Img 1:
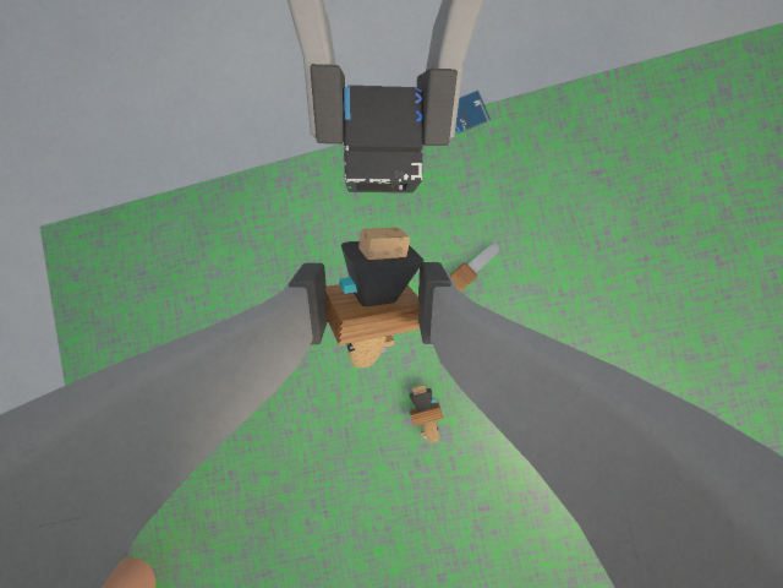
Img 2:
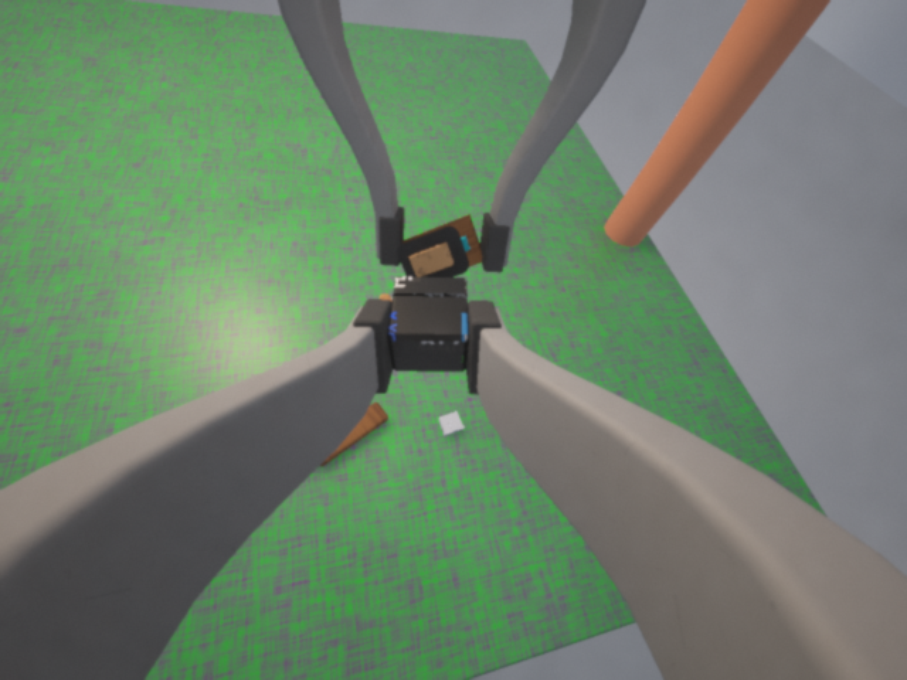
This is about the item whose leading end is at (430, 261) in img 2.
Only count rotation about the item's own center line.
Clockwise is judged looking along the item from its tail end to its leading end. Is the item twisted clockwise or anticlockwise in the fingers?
Clockwise
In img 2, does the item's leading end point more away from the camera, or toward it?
Toward
